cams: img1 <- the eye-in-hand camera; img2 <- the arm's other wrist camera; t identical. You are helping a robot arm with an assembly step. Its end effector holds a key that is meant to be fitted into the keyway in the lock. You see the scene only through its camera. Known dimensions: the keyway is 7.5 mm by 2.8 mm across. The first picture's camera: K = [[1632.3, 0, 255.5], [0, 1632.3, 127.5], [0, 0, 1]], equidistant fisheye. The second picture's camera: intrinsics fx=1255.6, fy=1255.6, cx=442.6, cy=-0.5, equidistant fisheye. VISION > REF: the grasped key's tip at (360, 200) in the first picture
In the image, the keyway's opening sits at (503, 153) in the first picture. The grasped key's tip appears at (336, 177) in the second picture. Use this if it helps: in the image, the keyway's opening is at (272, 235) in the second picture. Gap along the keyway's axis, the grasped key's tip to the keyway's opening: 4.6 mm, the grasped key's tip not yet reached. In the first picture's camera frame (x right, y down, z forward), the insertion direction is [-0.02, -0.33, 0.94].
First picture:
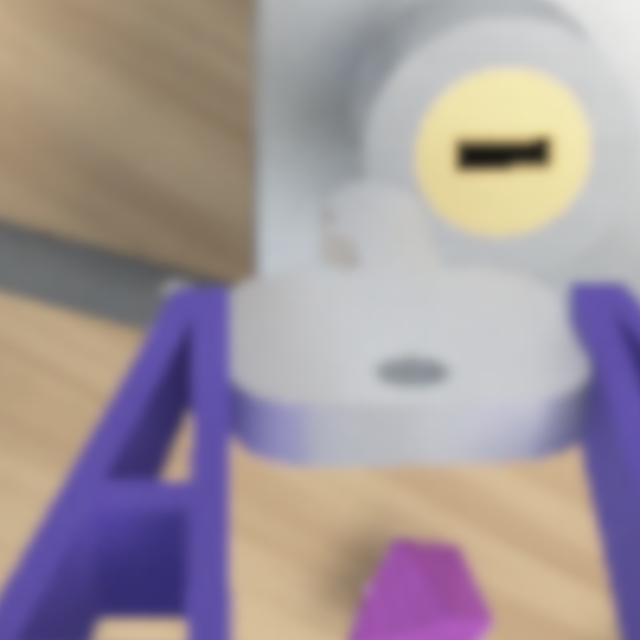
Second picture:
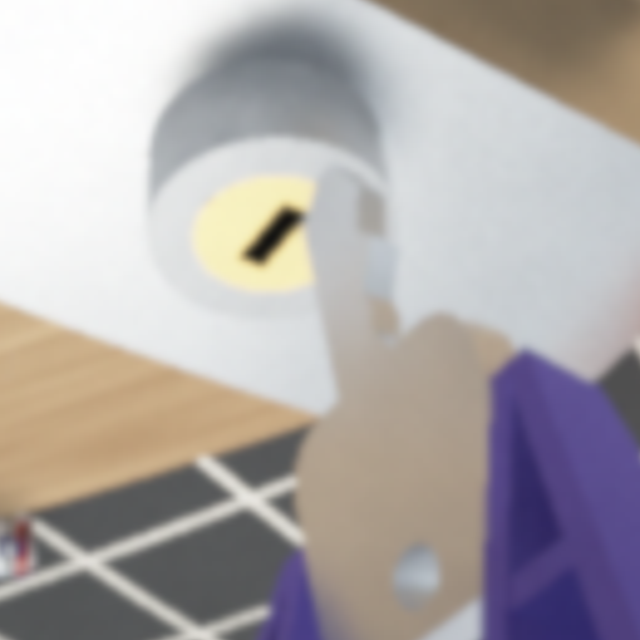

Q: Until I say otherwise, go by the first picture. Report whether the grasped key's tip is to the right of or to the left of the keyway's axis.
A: left
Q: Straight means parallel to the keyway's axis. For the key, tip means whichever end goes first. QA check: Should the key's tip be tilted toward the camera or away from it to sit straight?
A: The tip should be tilted 3.7° toward the camera.
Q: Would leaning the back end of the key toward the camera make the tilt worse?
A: Yes
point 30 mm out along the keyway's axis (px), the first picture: (584, 331)
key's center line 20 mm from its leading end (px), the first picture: (386, 301)
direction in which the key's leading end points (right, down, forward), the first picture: [-0.02, -0.26, 0.96]
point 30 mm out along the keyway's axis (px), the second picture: (309, 544)
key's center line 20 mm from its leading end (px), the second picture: (388, 387)
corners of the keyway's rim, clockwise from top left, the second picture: (283, 200), (311, 213), (262, 269), (235, 258)
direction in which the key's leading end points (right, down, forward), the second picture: [-0.23, -0.58, 0.79]
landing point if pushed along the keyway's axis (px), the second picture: (329, 138)
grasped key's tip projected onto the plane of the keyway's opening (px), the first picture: (356, 177)
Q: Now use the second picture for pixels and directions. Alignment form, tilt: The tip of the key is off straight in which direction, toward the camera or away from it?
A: The tip is off straight by 2.4° toward the camera.
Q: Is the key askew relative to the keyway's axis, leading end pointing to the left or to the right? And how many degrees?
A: 3.0 degrees left
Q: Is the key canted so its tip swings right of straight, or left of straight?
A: Left
